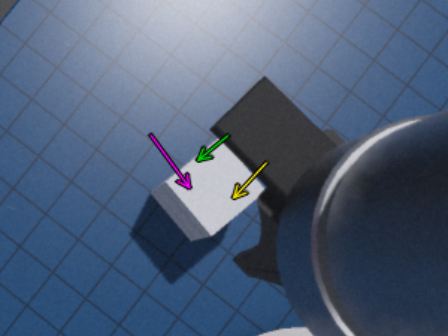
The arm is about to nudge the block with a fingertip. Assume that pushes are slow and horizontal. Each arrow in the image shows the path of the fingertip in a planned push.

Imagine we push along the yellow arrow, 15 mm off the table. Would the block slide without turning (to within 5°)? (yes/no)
no
